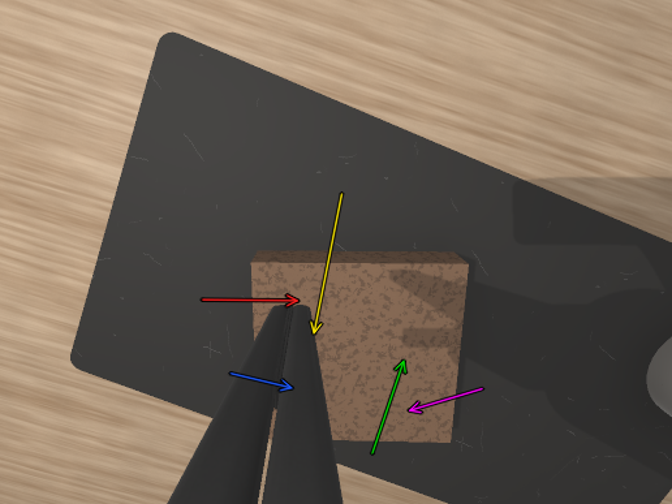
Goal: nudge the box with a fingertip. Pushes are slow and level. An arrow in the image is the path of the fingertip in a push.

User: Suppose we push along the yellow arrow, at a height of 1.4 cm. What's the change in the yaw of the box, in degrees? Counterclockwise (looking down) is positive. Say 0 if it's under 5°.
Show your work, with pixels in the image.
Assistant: The push goes from (341, 193) to (314, 332).
In the image, it goes mostly down.
The center of mass is at (354, 346).
The push's line passes left of the center of mass.
Pushing down, left of the center of mass, turns it counterclockwise.
Answer: 19
